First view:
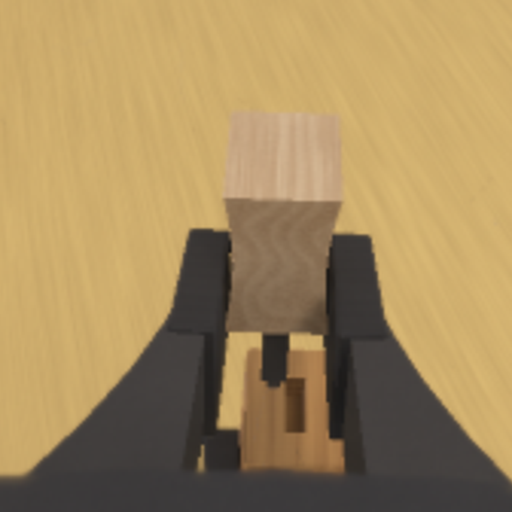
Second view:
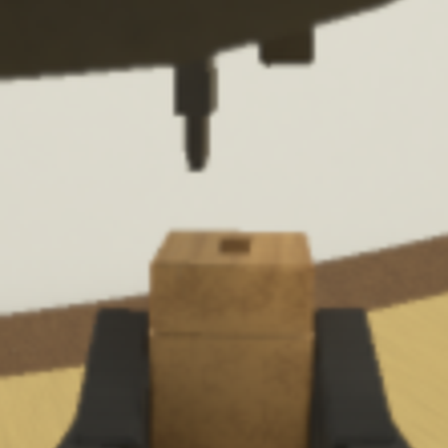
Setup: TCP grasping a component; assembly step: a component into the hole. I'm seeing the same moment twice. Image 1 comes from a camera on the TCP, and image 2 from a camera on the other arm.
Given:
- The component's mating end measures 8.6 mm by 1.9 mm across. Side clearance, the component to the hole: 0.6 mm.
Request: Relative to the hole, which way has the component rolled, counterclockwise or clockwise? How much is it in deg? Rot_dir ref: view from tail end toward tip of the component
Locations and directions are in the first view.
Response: 1° clockwise
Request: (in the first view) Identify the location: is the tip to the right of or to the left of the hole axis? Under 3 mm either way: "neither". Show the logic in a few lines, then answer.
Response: Tip at (273, 369), hole at (295, 404)
Gap along the axis ≈ 7.7 mm
Pushed straight in, it lands at (270, 396)
Its miss has a component of 26.1 px left
Scale that way ≈ 6.85 px/mm
Offset = 26.1 / 6.85 = 3.8 mm
So: left
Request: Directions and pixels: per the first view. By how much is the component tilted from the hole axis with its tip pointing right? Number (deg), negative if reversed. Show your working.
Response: Tip at (273, 369)
30 mm back along its center line: (280, 238)
If it were straight, that would be at (290, 239)
The difference has a component of 9.7 px left
At about 8.32 px/mm, that's 9.7 / 8.32 = 1.2 mm
Its tail end leans asin(1.2 / 30) = 2° that way, so its tip points right
So: 2
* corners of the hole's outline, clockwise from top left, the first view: (284, 378), (305, 378), (306, 432), (285, 432)
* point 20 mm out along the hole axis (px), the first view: (307, 331)
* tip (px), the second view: (198, 168)
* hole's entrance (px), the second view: (234, 246)
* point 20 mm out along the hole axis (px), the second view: (236, 46)
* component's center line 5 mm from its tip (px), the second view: (197, 118)
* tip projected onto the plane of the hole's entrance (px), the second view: (197, 243)
